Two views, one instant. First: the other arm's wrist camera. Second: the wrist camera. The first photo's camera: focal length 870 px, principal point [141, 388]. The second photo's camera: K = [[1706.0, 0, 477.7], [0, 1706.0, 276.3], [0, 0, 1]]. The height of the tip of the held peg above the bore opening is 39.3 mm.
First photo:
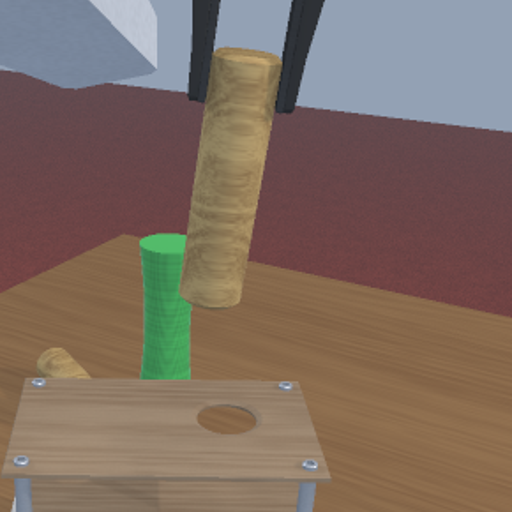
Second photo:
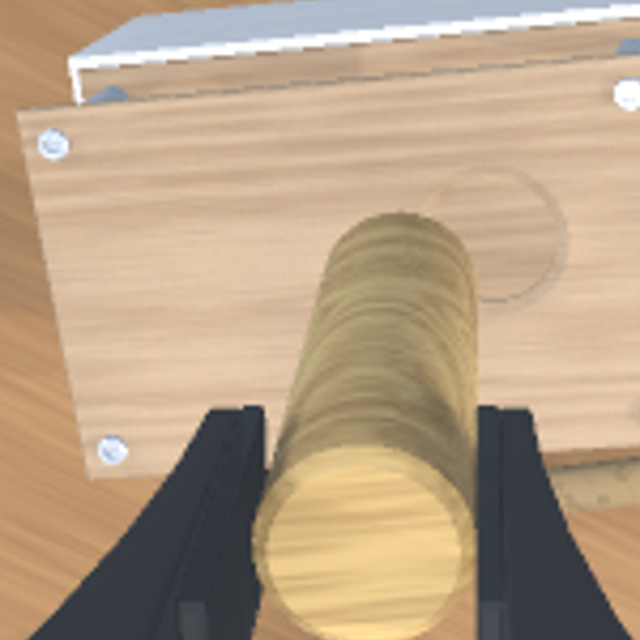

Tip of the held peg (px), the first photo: [208, 298]
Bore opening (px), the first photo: [226, 416]
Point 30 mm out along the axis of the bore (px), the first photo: [232, 335]
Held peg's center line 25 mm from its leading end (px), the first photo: [220, 224]
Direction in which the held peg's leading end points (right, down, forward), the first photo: [-0.11, 0.87, 0.48]
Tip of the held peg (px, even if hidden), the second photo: [400, 282]
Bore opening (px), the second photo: [491, 241]
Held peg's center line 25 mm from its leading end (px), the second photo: [391, 351]
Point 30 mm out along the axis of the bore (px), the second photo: [471, 307]
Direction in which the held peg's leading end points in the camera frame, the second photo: [0.00, -0.32, 0.95]
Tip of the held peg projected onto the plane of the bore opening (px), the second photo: [436, 199]
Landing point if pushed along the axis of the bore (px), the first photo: [202, 405]
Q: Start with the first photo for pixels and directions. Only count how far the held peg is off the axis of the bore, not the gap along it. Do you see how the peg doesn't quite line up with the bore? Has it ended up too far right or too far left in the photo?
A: It's ended up too far left.
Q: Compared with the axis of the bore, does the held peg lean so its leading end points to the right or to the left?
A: Left
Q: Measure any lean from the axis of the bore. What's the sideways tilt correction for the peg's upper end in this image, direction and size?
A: Left, 5°
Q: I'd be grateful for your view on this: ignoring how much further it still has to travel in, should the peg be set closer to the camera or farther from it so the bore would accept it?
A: closer
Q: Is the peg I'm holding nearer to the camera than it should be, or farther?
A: It's farther than it should be.
